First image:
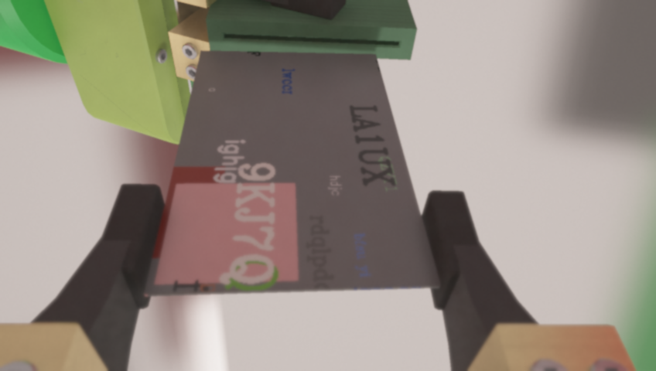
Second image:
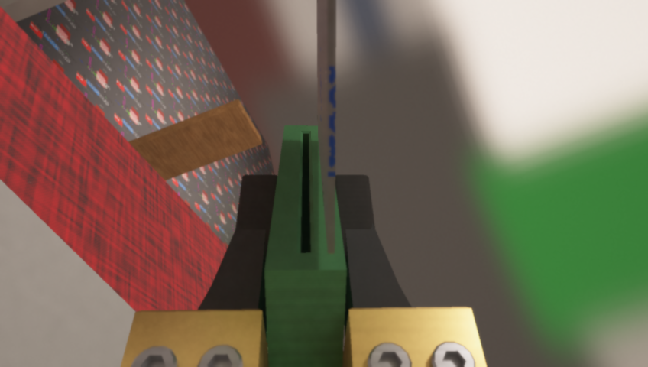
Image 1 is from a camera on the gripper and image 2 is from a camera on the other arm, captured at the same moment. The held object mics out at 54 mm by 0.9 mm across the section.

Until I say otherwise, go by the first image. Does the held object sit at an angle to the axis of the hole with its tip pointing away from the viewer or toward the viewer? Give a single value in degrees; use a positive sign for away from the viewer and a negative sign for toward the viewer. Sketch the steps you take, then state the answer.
If it were straight, the held object would be seen about 30° from end-on
It's seen about 29° from end-on
Its tail end leans 30 - 29 = 1° toward the viewer, so its tip points away from the viewer
So: +1
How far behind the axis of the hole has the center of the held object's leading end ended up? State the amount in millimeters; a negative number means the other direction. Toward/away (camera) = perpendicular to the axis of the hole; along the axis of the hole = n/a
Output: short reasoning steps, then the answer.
The first image: tip at (289, 53), hole at (312, 40)
The second image: tip at (323, 177), hole at (305, 174)
Let g be the gap along the axis, d the offset away from the first image's camera, and s the offset to the right in the first image
s ≈ -6.9 mm
In the first image it looks 3.7 mm out along the axis: 0.48 g + 0.88 d + 0.04 s = 3.7
In the second image it looks -0.4 mm out along the axis: 0.92 g + 0.39 s = -0.4
Solving: g = 2.5 mm, d = 3.2 mm
So: +3.2
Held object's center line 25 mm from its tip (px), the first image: (291, 99)
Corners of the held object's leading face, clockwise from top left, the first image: (205, 50), (371, 53), (371, 56), (205, 52)
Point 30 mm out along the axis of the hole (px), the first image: (313, 97)
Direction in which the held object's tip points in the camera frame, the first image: [-0.07, -0.70, 0.71]
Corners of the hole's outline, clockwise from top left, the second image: (302, 132), (308, 132), (310, 247), (300, 247)
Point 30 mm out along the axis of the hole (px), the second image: (305, 10)
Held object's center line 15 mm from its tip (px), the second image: (323, 93)
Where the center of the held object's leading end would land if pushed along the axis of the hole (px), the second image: (323, 189)
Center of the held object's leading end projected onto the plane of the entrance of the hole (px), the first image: (290, 49)
